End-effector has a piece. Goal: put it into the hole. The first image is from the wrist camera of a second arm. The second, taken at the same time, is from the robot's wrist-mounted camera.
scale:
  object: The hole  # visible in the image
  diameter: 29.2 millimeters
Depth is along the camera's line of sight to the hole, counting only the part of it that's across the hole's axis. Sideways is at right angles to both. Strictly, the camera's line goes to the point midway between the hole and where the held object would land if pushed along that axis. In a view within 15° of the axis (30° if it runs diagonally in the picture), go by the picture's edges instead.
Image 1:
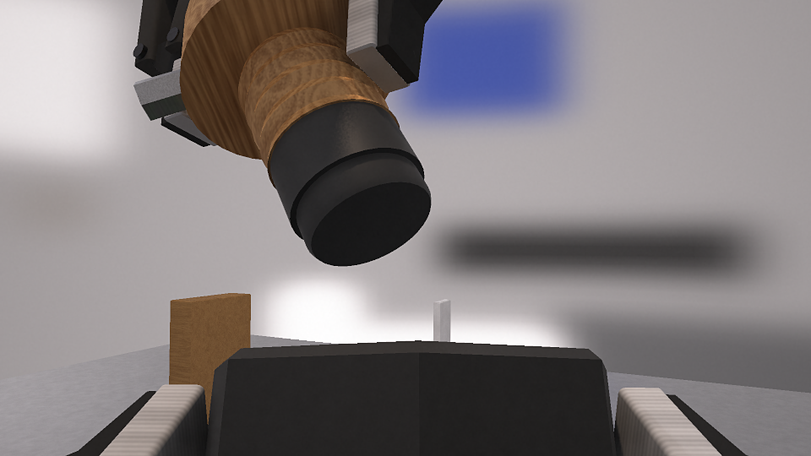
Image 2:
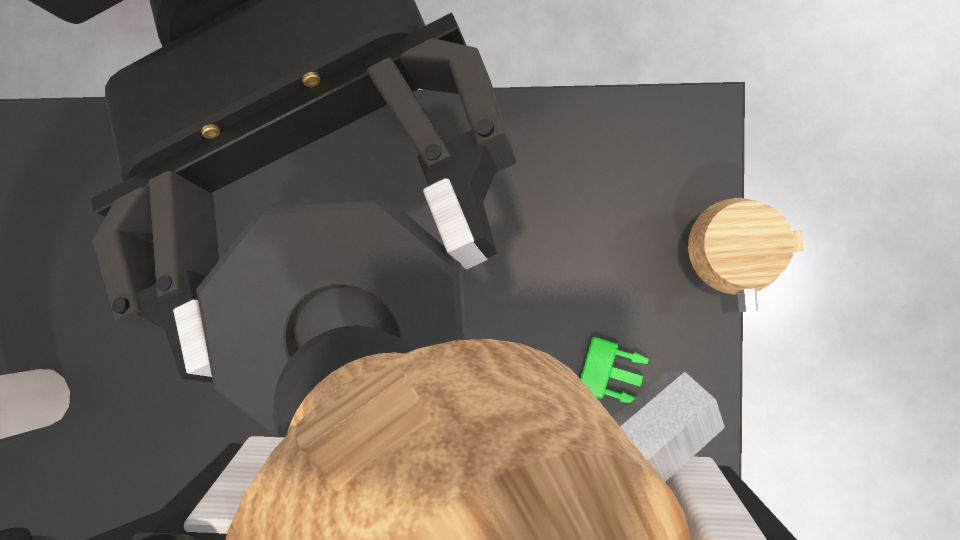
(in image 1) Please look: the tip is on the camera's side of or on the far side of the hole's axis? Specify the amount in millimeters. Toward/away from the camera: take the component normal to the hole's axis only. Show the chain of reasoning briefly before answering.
Image 1: tip at (373, 227), hole at (402, 362)
Image 2: tip at (344, 389), hole at (342, 341)
Let g be the gap along the axis, d the offset away from image 1's camera, and s the offset to the right in image 1
s ≈ -6.2 mm
In image 1 it looks 27.7 mm out along the axis: 1.0 g - 0.07 d = 27.7
In image 2 it looks 5.8 mm across the axis (right is positive): 0.88 d - 0.47 s = 5.8
Solving: g = 27.9 mm, d = 3.3 mm
So: far side, 3.3 mm
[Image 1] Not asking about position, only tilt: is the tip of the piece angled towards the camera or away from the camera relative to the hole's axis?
towards
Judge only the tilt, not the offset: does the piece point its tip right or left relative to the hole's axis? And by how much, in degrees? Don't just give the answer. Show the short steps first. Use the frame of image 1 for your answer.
Tip at (373, 227)
50 mm back along its center line: (299, 81)
If it were straight, that would be at (377, 33)
The difference has a component of 81.0 px left
At about 3.98 px/mm, that's 81.0 / 3.98 = 20.4 mm
Its tail end leans asin(20.4 / 50) = 24° that way, so its tip points right
So: right, 24 degrees
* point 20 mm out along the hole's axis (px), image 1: (402, 259)
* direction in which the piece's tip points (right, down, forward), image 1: [0.42, 0.76, -0.50]
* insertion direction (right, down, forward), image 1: [0.00, 0.95, -0.32]
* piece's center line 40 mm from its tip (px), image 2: (416, 495)
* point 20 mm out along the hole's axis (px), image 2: (321, 373)
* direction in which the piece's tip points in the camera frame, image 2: [-0.47, -0.24, 0.85]
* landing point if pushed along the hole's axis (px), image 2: (370, 341)
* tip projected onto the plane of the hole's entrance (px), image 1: (370, 363)
